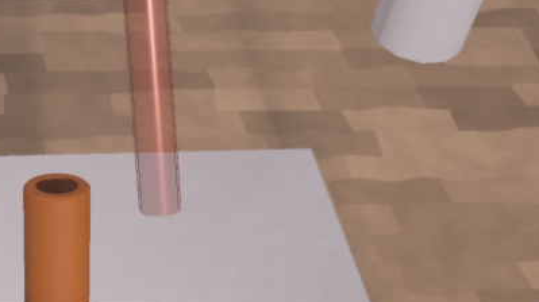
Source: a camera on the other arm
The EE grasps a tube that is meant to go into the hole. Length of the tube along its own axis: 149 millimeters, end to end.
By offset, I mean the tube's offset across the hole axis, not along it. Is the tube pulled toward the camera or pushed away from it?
pulled
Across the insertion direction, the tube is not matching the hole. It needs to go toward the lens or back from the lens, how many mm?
Back from the lens, 11.7 mm.
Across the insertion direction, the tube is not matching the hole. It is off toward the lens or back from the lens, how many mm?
Toward the lens, 11.7 mm.
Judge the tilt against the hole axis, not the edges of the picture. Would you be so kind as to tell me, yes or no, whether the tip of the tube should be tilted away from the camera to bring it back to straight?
Yes
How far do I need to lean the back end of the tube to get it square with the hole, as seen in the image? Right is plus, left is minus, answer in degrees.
6°
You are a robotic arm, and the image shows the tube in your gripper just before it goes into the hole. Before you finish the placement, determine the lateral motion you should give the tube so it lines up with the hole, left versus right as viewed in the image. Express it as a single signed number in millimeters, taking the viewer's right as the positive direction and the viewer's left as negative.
-14.0 mm
